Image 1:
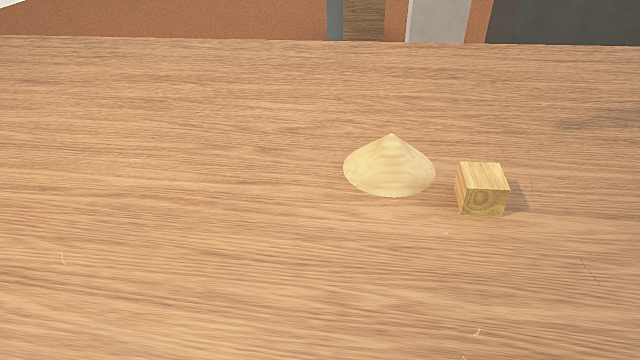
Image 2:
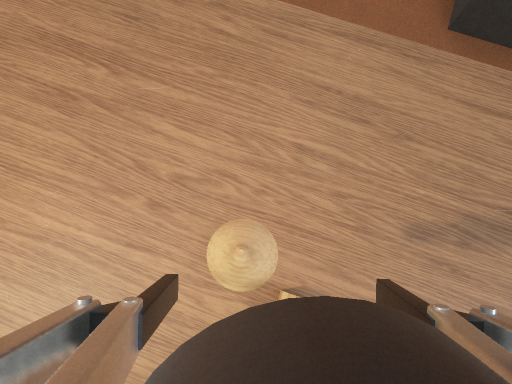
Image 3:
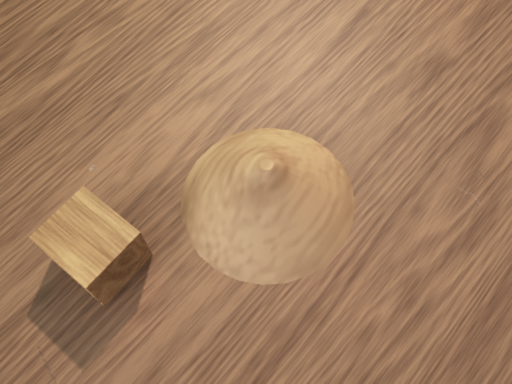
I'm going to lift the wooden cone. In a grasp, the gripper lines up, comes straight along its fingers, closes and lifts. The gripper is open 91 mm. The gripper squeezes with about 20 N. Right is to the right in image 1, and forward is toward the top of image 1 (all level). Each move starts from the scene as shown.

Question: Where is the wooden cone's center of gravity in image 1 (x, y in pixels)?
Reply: (389, 159)

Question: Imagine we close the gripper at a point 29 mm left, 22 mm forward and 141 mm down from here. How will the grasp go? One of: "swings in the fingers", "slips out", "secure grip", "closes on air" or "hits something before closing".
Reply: slips out

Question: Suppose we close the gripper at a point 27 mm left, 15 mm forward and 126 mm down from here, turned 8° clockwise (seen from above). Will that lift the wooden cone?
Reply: No.
